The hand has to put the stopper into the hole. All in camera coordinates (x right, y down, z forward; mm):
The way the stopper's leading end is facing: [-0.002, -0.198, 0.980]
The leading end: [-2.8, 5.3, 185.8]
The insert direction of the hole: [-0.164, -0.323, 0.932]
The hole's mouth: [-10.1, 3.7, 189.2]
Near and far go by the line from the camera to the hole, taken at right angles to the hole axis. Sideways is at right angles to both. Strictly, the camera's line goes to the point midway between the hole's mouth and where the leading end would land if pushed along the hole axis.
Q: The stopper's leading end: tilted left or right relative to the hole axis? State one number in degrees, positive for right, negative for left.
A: +6
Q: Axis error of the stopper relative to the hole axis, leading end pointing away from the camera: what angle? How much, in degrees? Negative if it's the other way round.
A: +10
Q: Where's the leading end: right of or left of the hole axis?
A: right
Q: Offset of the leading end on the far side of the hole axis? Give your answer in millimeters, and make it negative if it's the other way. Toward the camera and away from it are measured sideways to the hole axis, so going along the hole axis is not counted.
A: +2.5
